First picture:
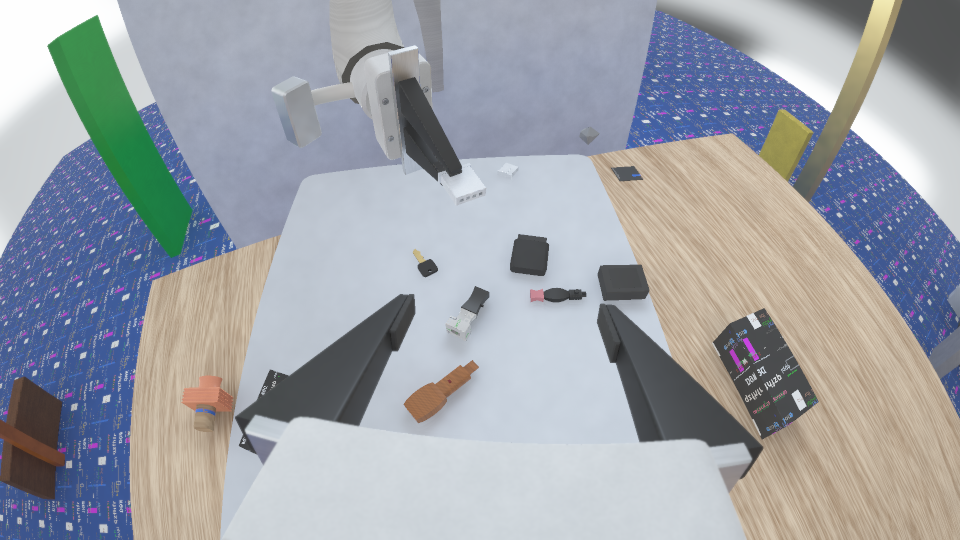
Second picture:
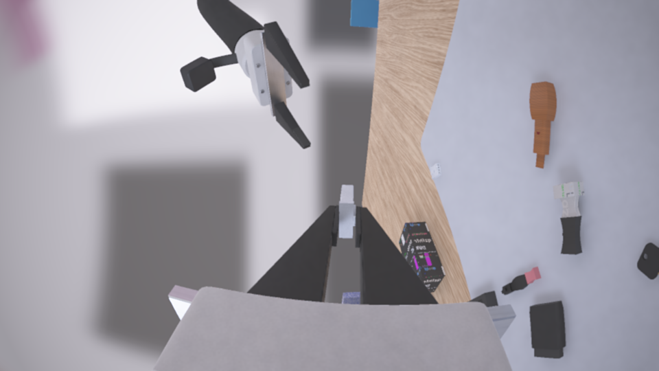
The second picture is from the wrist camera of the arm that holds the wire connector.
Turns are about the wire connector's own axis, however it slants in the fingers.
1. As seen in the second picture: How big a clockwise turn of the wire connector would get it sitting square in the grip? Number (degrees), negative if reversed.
2
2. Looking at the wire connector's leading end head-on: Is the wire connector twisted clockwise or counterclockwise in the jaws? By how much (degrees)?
clockwise, 2°
